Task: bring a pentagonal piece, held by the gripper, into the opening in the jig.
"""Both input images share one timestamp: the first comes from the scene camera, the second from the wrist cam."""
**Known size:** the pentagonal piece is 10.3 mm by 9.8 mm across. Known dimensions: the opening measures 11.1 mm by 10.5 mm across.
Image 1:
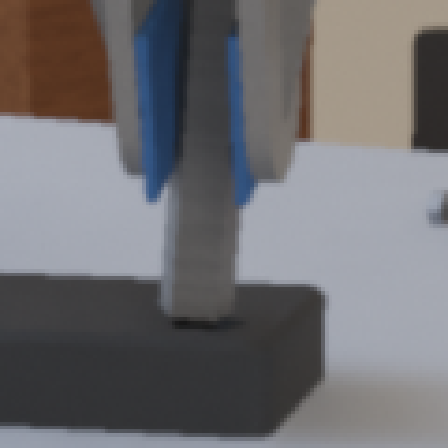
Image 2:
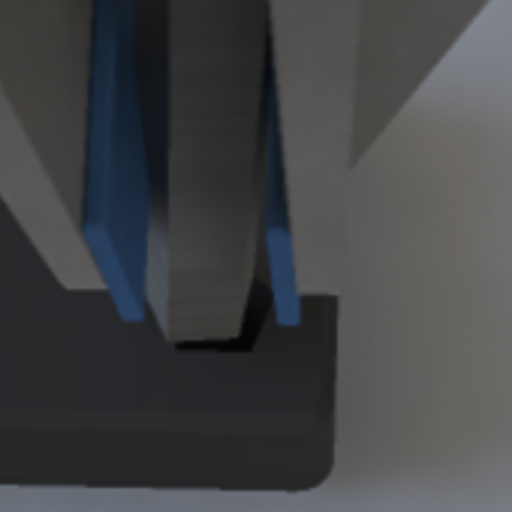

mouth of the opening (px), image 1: (206, 323)
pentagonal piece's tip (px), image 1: (195, 310)
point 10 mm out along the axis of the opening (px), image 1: (206, 251)
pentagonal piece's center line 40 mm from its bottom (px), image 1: (217, 21)
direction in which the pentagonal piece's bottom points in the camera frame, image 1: [-0.08, 0.93, 0.36]
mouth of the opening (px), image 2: (216, 307)
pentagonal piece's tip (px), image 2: (198, 296)
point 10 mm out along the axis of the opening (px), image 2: (210, 246)
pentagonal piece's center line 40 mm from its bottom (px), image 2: (210, 30)
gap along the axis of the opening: 2 mm
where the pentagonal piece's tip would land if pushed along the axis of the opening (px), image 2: (199, 306)
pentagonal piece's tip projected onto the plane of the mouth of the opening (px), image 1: (195, 322)
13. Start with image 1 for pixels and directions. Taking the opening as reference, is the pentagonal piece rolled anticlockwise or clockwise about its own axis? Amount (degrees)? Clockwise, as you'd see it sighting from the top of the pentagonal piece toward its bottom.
anticlockwise, 8°
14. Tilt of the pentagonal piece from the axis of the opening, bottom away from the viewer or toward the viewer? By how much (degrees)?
away, 5°
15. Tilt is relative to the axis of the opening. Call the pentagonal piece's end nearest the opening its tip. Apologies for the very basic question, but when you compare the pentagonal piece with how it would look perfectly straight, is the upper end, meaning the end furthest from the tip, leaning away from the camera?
No
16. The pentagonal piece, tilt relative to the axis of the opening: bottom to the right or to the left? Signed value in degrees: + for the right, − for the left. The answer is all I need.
-4
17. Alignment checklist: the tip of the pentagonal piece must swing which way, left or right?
right
